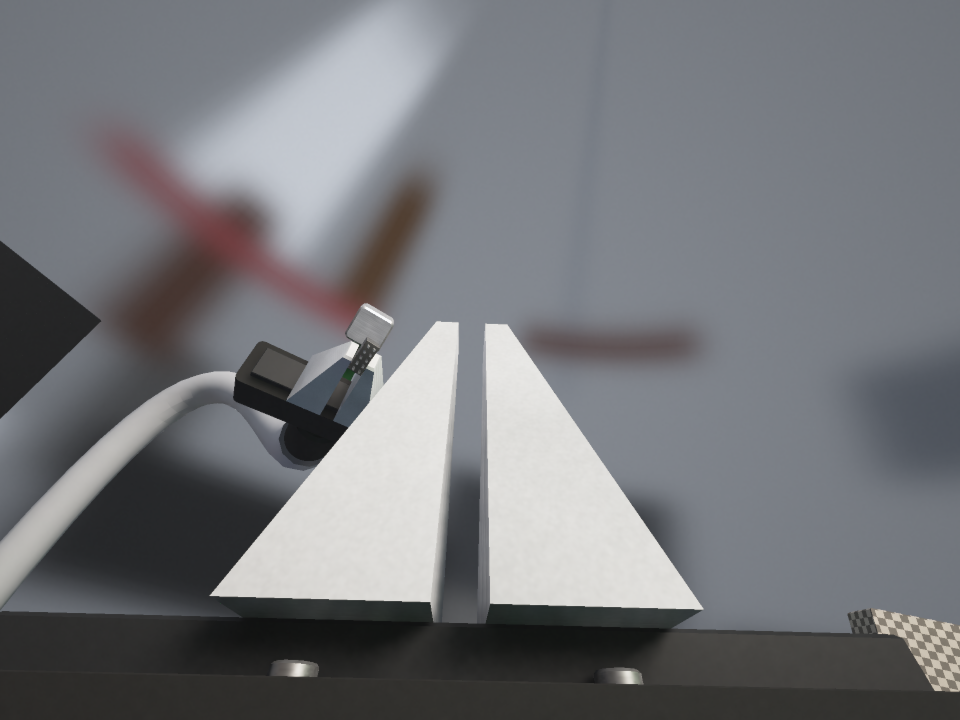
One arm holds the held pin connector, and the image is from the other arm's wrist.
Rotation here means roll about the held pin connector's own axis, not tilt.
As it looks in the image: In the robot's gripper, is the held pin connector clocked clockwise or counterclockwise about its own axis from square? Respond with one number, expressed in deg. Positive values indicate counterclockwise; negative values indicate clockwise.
-6
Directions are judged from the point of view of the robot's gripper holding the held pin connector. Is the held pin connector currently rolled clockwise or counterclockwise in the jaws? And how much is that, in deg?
Counterclockwise, 6°
